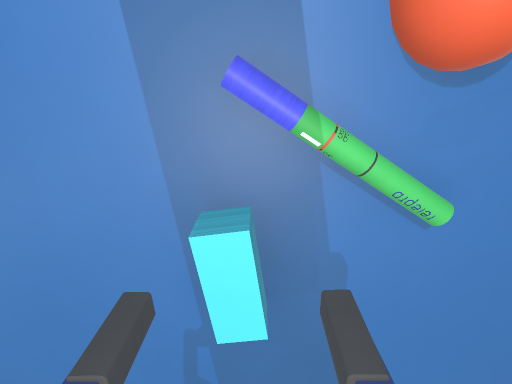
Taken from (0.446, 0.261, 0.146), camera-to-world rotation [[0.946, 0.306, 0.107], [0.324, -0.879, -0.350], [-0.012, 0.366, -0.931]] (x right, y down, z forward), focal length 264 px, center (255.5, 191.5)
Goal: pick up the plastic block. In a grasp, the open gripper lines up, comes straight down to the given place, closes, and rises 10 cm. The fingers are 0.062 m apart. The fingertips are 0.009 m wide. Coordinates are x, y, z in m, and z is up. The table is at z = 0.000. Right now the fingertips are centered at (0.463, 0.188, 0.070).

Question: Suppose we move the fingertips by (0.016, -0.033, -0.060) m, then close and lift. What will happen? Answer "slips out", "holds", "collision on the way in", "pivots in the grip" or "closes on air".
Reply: holds

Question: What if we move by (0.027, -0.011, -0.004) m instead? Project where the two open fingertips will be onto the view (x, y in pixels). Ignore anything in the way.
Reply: (216, 332) and (368, 331)

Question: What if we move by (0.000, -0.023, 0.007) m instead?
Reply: (135, 361) and (299, 360)

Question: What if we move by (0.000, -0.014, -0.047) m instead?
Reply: (180, 258) and (291, 257)

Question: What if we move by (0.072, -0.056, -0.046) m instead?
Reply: (275, 342) and (372, 341)
